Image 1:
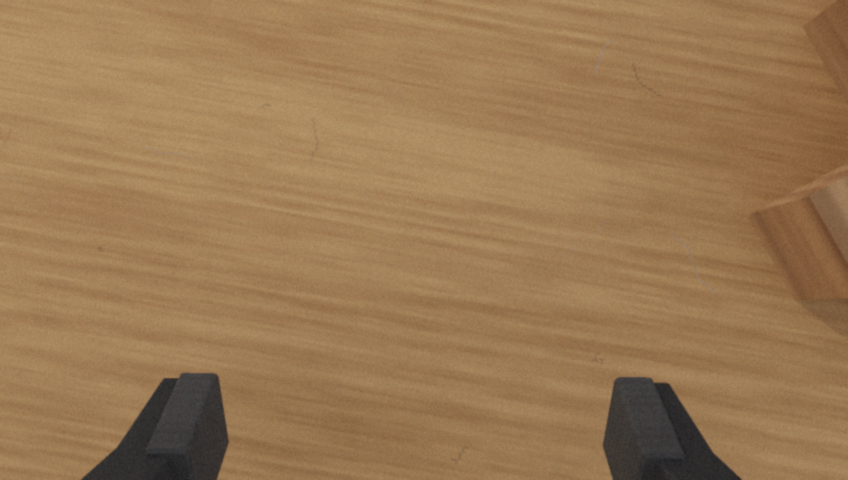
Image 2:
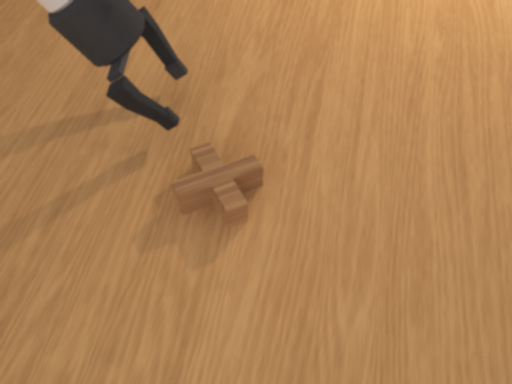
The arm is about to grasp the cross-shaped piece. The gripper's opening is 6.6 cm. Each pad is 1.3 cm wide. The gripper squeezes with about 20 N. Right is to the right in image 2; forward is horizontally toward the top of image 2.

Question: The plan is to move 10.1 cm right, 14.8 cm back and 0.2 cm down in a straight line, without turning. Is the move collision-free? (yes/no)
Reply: no
